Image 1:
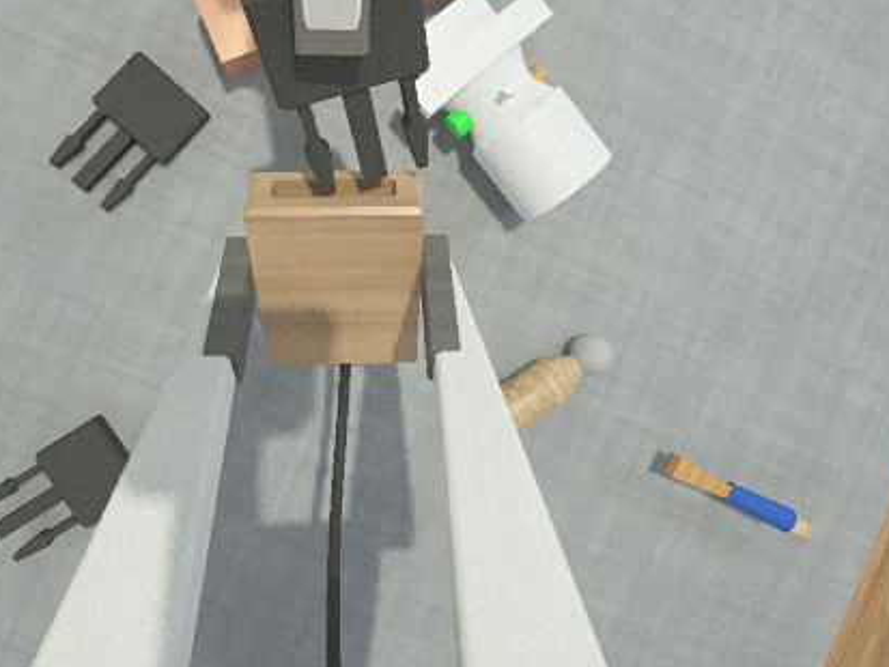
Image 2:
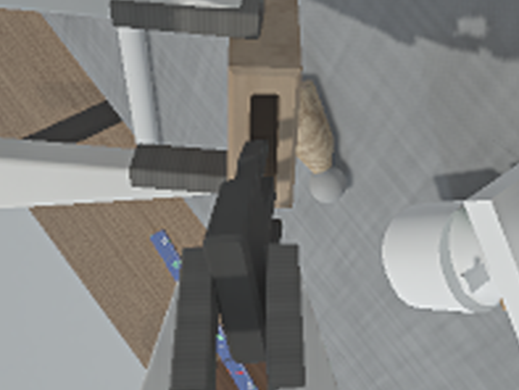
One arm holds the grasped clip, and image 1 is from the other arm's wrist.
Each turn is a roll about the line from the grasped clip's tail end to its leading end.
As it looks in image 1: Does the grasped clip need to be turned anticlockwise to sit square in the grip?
no
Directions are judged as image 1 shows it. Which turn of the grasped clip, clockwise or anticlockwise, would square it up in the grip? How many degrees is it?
7° clockwise
